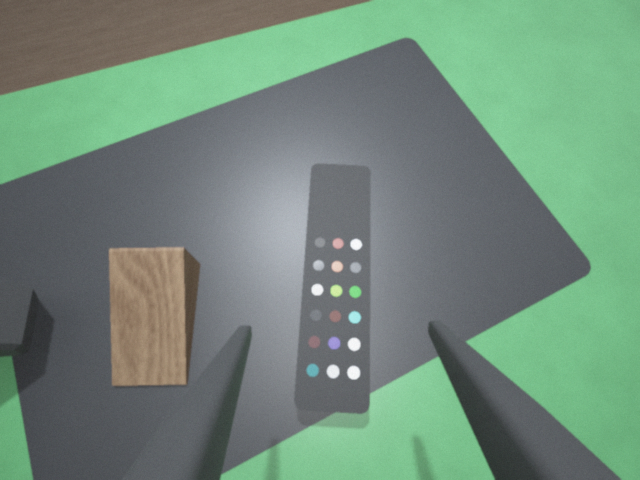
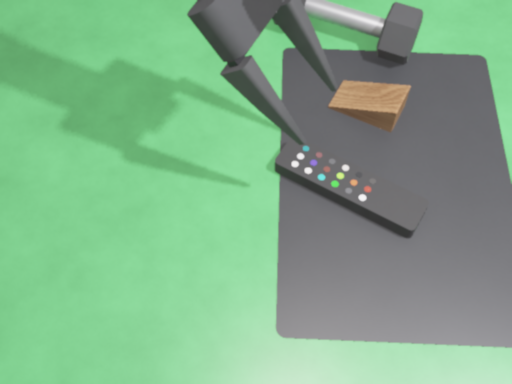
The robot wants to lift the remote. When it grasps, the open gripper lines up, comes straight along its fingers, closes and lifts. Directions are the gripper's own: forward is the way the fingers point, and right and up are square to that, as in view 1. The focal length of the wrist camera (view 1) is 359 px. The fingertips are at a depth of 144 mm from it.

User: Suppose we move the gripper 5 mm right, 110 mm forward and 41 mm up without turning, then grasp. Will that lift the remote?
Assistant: No.
